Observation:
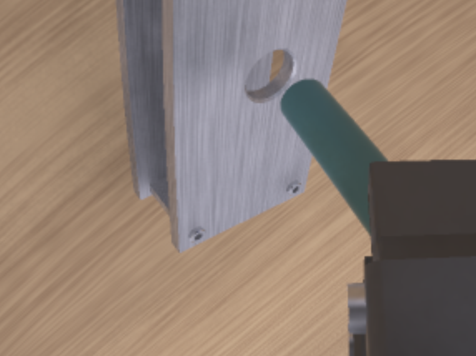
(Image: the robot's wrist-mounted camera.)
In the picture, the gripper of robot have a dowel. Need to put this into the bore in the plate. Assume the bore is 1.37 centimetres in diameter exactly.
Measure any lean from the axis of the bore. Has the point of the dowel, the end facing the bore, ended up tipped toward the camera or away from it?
Away from it
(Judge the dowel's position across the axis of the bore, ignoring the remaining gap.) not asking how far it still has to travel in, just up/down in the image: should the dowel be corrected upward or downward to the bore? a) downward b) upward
a
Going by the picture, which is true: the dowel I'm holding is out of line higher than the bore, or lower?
higher
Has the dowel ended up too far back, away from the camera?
No
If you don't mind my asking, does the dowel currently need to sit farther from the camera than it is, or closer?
farther
